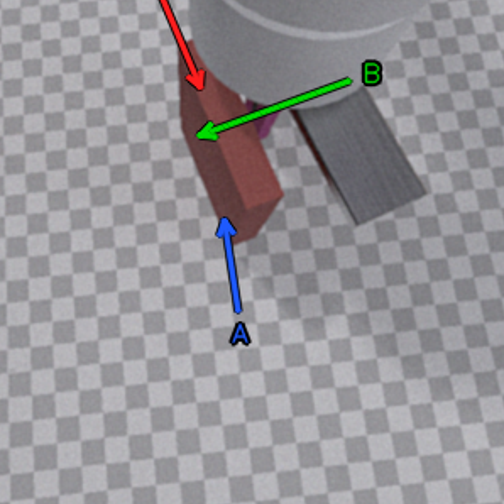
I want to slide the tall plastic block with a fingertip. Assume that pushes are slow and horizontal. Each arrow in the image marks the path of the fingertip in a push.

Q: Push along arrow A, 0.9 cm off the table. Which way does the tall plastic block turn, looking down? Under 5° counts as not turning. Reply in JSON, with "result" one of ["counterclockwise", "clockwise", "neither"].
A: {"result": "neither"}
